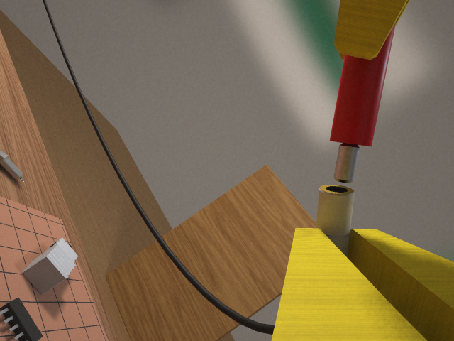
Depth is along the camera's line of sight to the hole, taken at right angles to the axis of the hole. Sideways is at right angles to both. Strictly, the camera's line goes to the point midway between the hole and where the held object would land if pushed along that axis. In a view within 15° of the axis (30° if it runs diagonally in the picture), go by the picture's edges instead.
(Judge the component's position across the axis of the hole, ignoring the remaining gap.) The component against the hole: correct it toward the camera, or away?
toward the camera
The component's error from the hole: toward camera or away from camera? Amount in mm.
Away from camera, 3.2 mm.
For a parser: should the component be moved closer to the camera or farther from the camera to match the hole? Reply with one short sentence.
It should be moved closer to the camera.
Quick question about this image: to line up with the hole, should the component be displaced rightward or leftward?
It should be displaced leftward.
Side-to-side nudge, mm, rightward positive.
-1.5 mm
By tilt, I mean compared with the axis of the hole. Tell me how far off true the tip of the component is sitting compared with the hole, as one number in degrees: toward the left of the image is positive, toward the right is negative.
4°
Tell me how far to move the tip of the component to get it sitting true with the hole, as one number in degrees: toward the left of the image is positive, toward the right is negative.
-4°
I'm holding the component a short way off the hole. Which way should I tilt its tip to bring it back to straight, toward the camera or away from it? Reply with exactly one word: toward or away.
away
